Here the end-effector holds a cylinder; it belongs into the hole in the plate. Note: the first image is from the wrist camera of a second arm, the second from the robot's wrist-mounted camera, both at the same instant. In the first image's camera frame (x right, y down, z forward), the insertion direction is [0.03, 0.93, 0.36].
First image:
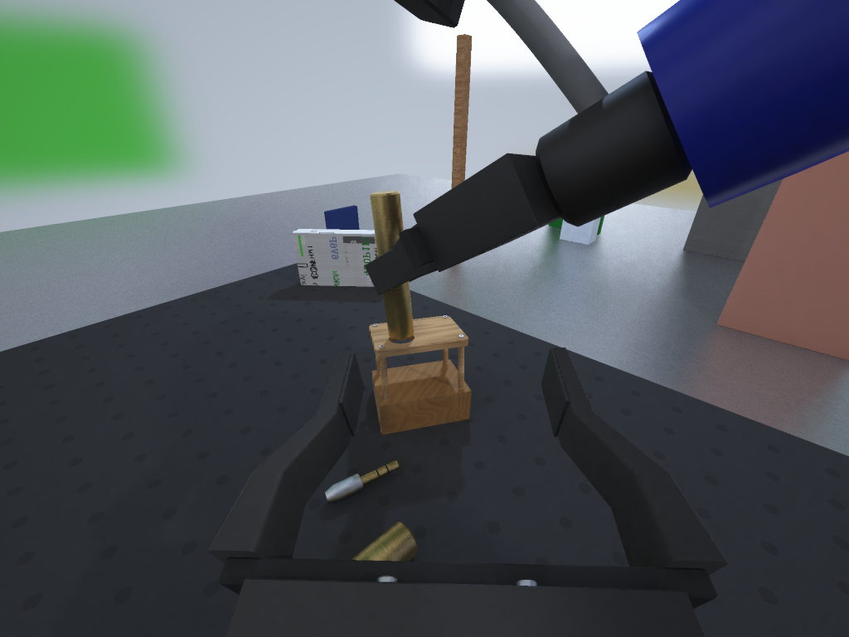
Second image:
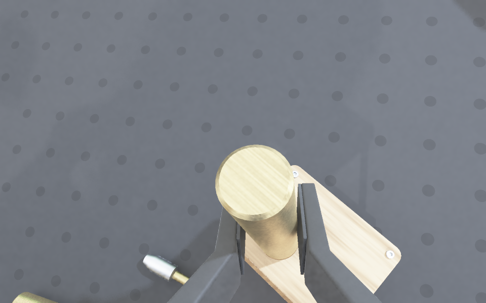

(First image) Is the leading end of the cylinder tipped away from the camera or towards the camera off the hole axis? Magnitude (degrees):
away, 3°
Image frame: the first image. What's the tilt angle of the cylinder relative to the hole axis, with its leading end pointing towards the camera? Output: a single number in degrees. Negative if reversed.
-3
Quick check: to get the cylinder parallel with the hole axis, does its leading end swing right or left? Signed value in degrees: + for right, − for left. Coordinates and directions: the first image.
-3
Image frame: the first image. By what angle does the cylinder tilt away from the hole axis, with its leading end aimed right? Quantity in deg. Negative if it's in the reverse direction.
3
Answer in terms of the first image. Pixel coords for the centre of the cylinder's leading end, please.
[401, 334]
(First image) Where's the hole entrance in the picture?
[401, 338]
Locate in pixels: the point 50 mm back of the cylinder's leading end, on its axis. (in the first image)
[394, 275]
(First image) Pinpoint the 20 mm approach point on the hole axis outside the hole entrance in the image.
[400, 315]
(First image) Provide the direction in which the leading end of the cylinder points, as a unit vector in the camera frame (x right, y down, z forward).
[0.08, 0.90, 0.42]
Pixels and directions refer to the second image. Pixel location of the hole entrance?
[279, 239]
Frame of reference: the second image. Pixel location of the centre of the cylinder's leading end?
[279, 239]
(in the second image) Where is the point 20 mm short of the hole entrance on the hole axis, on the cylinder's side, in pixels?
[279, 234]
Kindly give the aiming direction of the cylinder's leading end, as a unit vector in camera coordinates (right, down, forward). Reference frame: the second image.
[0.15, 0.35, 0.92]
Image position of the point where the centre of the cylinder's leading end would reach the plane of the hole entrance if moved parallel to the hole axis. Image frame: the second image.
[279, 239]
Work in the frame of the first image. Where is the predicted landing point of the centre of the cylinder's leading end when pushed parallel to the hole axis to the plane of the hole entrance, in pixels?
[401, 338]
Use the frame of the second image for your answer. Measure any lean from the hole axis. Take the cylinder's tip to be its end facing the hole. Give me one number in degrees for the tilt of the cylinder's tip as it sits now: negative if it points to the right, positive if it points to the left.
-4°
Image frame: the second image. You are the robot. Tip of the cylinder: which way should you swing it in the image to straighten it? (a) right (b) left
b
